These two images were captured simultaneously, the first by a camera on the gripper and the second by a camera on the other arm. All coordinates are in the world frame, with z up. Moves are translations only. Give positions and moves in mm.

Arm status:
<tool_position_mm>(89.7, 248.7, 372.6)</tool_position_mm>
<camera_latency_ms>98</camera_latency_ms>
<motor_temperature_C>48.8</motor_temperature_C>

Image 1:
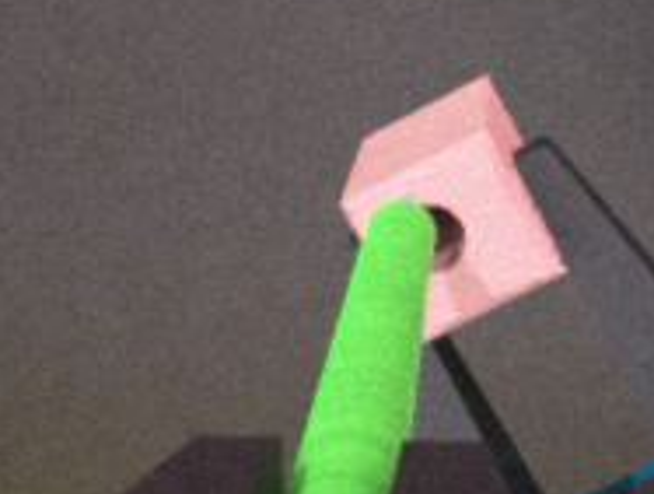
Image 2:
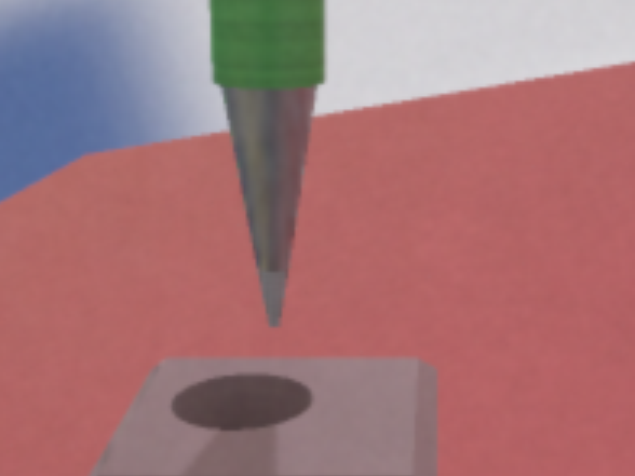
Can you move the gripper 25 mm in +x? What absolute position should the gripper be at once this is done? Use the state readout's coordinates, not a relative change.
(114.7, 248.7, 372.6)

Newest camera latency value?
98 ms
